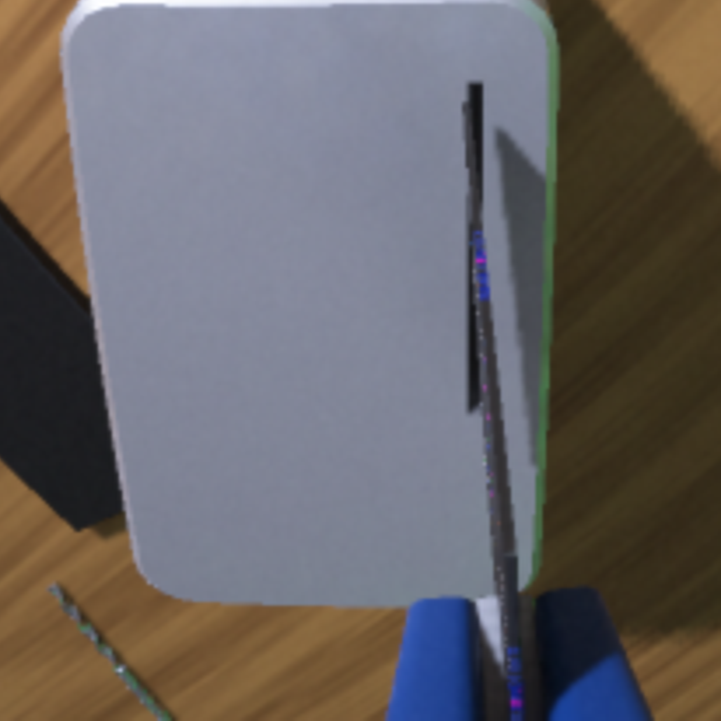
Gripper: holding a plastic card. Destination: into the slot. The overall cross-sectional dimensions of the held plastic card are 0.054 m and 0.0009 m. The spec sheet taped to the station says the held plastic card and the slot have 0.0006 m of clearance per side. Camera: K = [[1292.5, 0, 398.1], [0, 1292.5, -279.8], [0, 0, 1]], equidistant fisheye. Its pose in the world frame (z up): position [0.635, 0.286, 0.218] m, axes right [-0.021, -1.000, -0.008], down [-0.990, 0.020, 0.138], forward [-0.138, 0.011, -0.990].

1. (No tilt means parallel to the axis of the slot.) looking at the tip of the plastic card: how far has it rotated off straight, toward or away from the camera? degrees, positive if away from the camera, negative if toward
+3.7°
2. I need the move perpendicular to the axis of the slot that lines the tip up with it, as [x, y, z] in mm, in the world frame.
[-0.1, 0.0, 0.0]
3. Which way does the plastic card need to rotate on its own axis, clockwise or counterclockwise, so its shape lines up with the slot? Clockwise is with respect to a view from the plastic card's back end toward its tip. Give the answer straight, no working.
clockwise
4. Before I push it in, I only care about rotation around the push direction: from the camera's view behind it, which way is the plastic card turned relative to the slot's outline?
Counterclockwise
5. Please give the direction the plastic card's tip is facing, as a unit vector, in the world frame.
[-0.06, 0.00, -1.00]
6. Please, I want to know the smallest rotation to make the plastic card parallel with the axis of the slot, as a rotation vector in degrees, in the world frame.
[0, -4, 0]
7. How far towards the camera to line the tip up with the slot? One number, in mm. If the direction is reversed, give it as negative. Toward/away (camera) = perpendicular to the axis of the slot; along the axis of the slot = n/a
-0.1
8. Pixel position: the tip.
[477, 285]
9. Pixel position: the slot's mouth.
[475, 261]
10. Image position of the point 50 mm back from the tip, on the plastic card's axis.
[498, 520]
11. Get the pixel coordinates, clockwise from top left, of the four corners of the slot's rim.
[467, 84], [483, 84], [481, 413], [467, 413]
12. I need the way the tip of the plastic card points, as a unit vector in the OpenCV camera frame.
[0.01, -0.07, 1.00]
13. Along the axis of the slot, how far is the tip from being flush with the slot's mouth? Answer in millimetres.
6.4 mm
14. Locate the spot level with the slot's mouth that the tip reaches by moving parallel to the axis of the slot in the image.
[475, 261]
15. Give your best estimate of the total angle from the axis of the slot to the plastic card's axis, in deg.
3.7°
